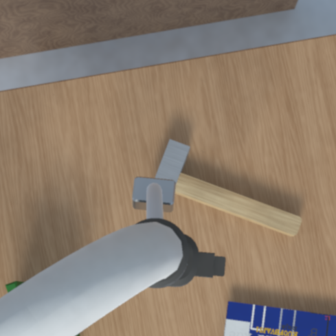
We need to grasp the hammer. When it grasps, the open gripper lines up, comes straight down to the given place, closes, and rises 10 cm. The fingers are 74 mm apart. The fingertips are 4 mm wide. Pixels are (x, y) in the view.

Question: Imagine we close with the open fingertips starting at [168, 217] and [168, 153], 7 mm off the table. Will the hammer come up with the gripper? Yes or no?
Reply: No
